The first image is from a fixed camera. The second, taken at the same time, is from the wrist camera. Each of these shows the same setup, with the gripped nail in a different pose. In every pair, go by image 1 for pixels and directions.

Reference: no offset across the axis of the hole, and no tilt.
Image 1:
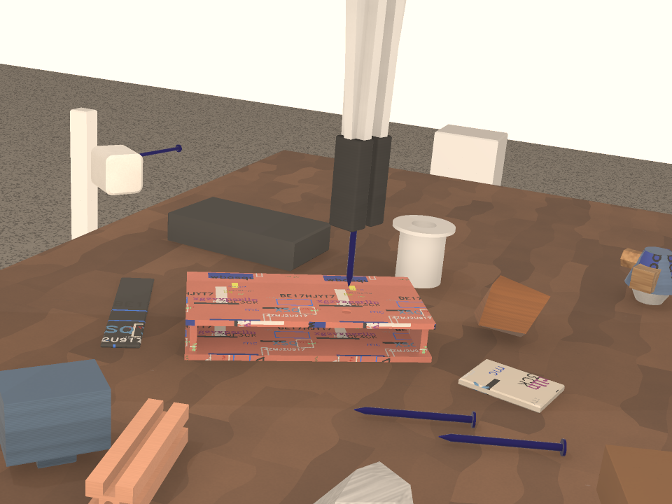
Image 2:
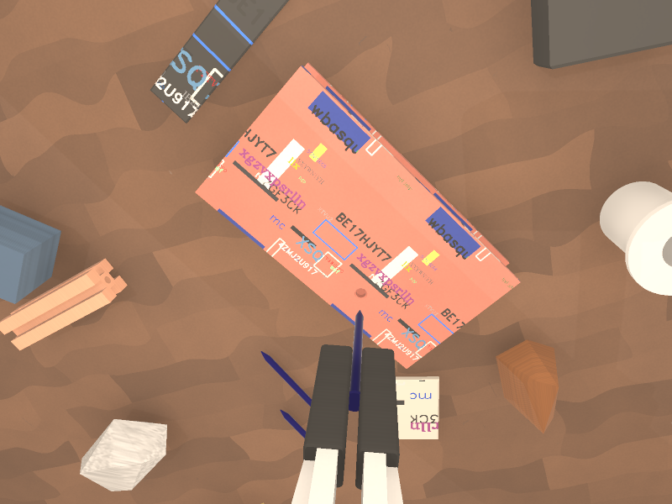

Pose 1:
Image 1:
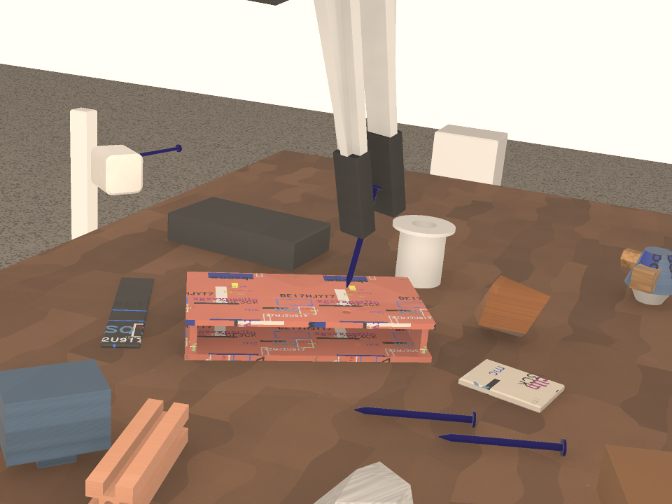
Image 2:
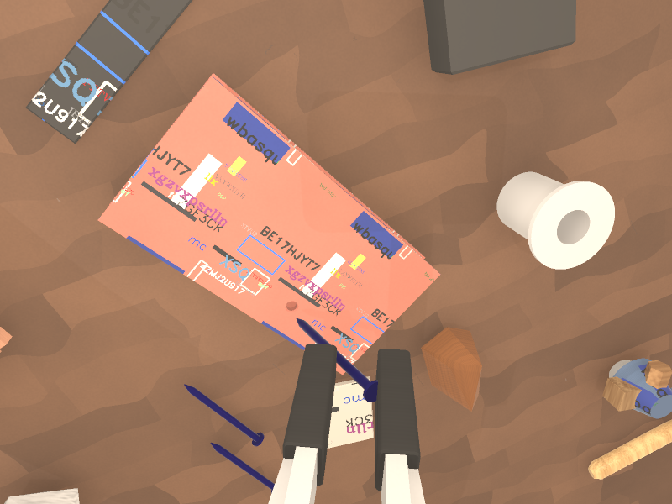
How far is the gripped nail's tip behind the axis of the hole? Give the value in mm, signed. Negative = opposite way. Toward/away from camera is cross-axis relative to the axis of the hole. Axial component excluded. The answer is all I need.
1.2
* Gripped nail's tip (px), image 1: (346, 287)
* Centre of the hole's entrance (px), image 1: (346, 311)
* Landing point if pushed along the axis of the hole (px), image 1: (344, 310)

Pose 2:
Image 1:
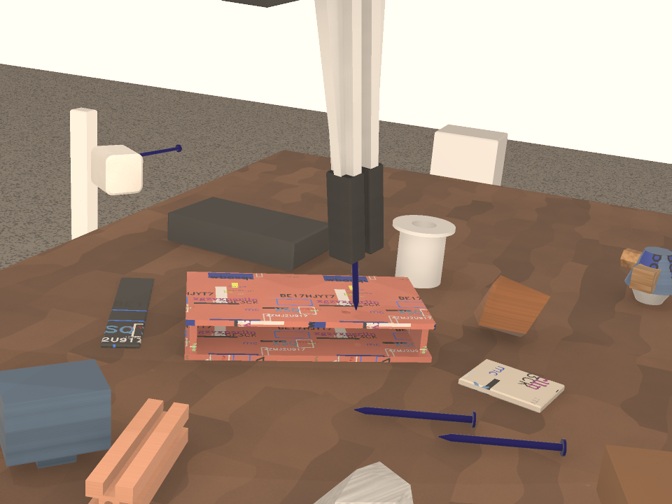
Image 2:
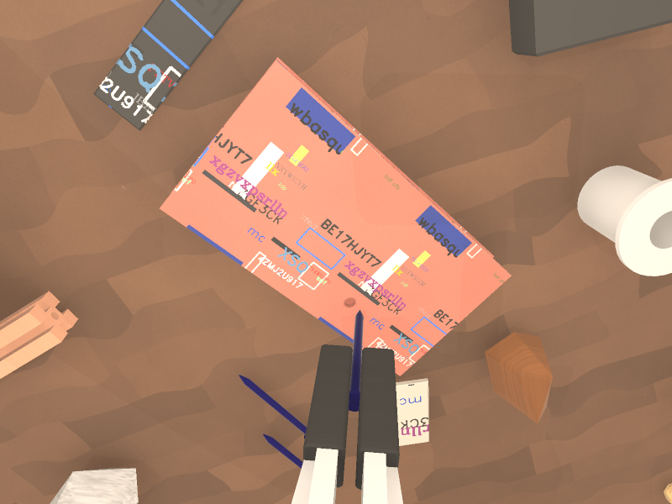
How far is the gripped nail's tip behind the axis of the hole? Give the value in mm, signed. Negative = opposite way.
1.2
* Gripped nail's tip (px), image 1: (356, 310)
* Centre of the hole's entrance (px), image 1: (346, 311)
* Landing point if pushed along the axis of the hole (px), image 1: (355, 311)

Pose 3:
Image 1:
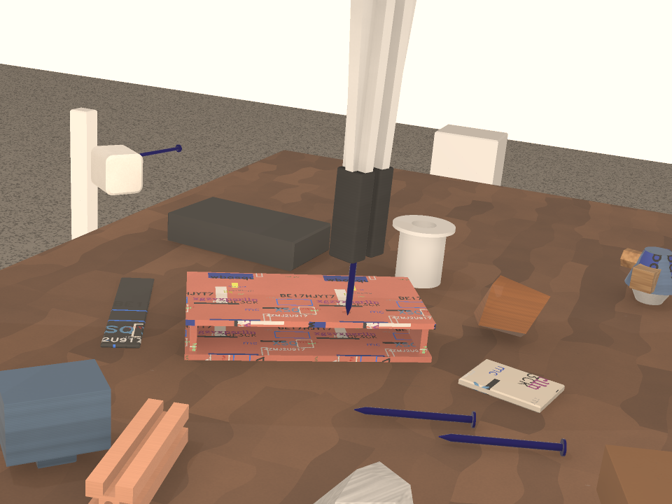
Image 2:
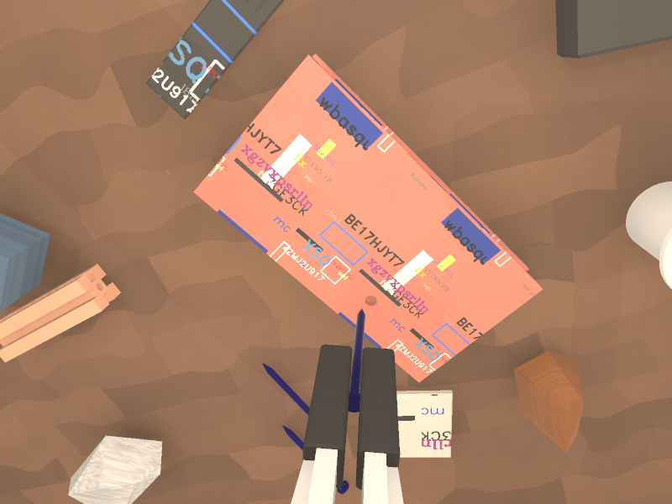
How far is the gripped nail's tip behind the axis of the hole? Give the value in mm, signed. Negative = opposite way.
-4.4
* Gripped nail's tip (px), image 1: (347, 314)
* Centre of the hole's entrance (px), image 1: (346, 311)
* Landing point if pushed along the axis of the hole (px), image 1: (347, 315)

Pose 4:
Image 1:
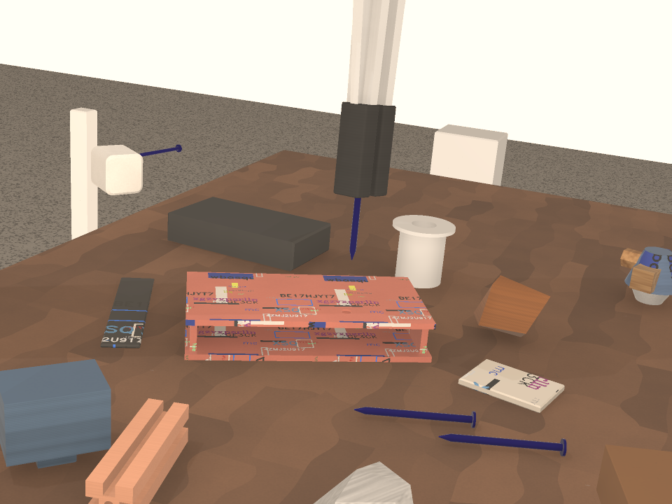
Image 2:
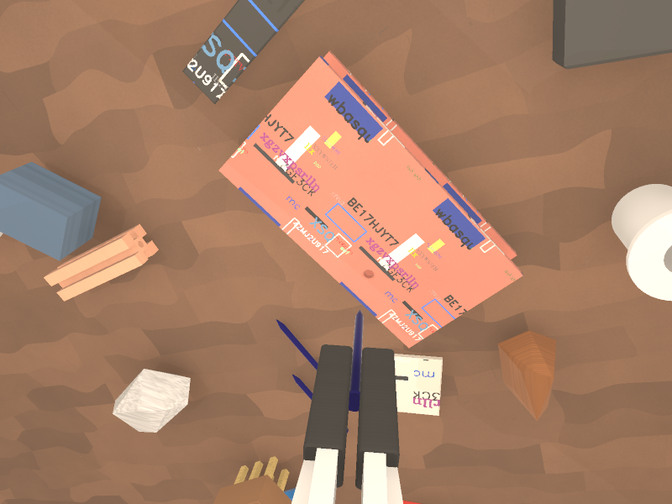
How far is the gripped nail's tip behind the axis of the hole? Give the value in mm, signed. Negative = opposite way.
-0.2
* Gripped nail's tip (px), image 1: (351, 260)
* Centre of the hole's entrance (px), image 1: (346, 311)
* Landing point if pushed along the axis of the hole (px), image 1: (347, 311)

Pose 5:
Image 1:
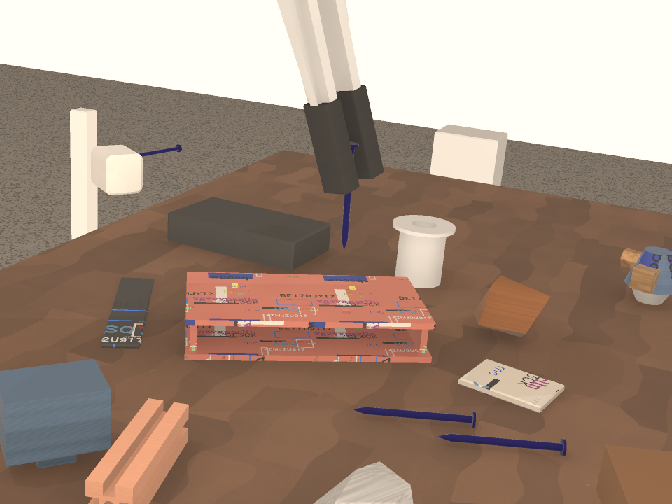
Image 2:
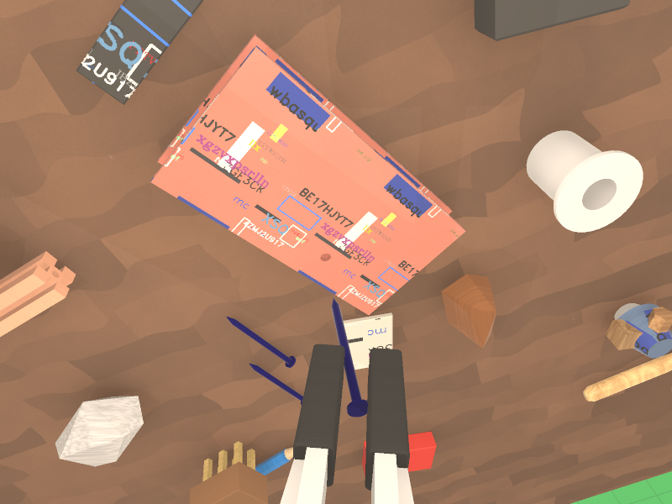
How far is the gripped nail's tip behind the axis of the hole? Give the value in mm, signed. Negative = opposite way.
1.0
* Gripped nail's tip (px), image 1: (344, 249)
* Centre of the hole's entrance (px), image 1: (346, 311)
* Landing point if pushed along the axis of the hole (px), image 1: (338, 309)
